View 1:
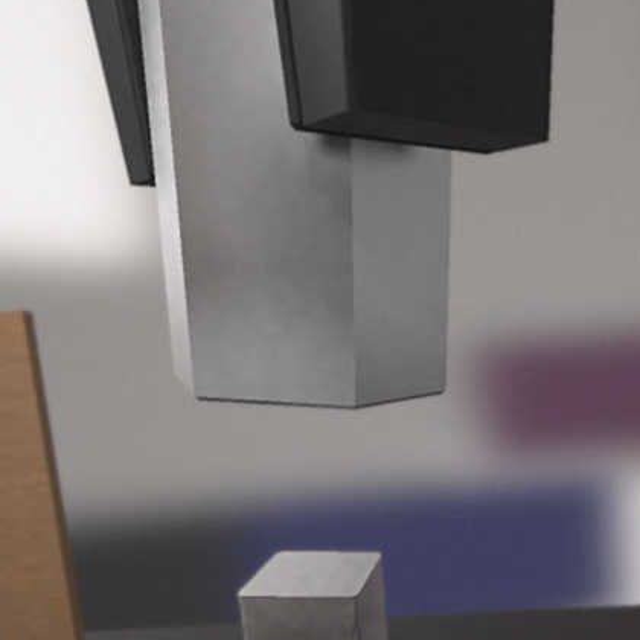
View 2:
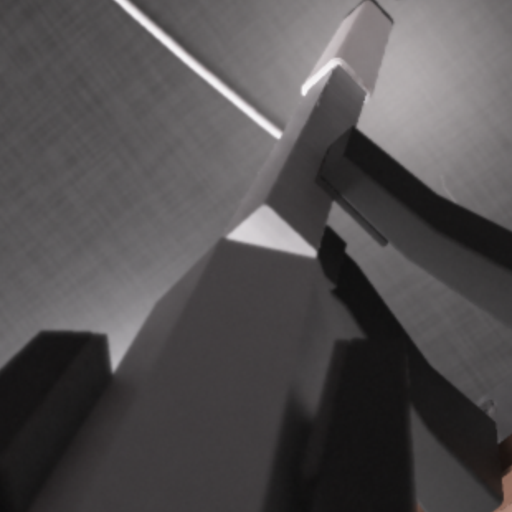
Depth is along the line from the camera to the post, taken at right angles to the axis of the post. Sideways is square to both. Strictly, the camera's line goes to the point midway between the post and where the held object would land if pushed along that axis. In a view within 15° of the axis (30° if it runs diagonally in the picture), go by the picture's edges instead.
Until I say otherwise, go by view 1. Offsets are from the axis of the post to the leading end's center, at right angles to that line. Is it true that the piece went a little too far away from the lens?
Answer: No
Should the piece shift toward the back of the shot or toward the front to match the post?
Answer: Toward the back
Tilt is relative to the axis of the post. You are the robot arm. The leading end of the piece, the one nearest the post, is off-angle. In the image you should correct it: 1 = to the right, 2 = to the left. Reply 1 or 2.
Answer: 1
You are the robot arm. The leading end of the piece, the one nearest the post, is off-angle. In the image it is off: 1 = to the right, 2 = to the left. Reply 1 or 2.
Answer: 2
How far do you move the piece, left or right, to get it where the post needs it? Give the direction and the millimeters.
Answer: 1.3 mm left
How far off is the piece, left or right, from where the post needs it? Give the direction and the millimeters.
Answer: 1.3 mm right
